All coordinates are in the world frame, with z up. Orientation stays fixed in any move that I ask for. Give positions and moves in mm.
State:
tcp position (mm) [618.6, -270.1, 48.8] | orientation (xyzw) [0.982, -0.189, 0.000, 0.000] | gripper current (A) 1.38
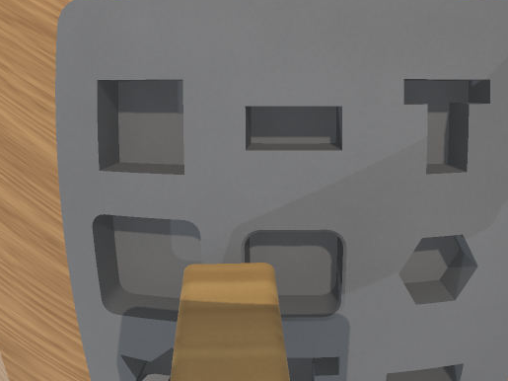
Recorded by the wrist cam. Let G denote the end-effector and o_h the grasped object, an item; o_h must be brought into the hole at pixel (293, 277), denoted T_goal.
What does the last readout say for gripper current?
1.38 A
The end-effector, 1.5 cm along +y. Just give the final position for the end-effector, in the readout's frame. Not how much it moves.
[618.6, -255.1, 48.8]
